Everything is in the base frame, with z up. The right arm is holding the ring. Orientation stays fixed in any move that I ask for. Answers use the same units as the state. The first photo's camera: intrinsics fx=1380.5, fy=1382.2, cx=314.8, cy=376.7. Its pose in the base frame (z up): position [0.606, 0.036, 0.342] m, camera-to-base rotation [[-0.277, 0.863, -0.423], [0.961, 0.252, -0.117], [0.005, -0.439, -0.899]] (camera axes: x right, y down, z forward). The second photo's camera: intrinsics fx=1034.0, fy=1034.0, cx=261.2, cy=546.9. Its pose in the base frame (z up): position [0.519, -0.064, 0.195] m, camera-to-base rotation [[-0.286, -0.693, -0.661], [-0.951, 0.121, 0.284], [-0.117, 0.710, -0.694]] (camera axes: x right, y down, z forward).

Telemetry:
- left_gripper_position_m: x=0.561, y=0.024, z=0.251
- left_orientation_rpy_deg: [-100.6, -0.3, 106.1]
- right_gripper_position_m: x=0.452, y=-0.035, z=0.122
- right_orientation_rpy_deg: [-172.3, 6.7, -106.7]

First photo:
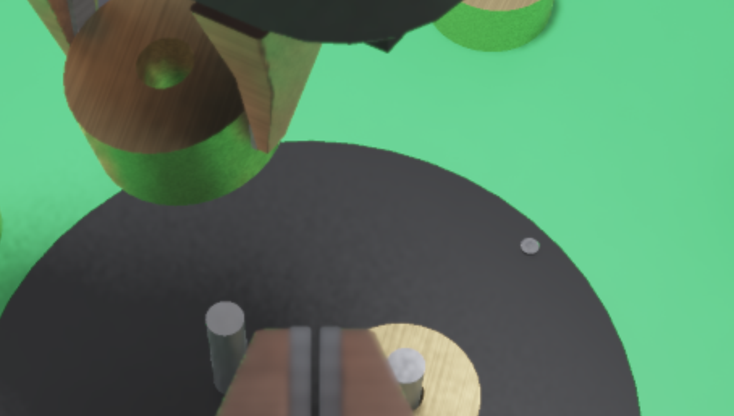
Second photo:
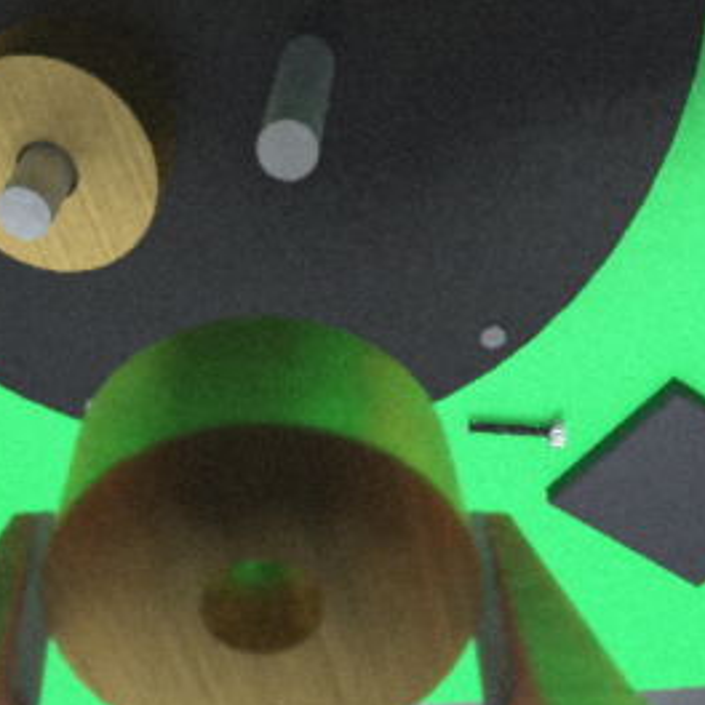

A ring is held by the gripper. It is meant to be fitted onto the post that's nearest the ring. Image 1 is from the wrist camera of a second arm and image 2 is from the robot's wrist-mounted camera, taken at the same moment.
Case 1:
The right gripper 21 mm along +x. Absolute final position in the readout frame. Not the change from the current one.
x=0.473, y=-0.035, z=0.122
